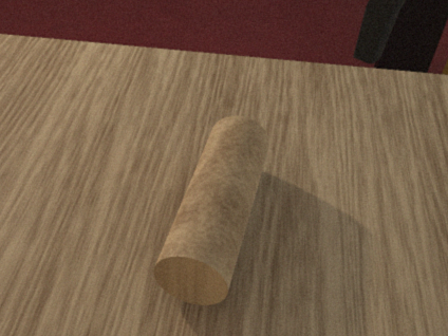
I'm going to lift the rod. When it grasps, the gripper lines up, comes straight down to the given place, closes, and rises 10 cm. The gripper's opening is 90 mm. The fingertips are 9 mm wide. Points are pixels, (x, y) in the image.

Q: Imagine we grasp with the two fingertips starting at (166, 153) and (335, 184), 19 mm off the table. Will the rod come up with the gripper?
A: Yes.
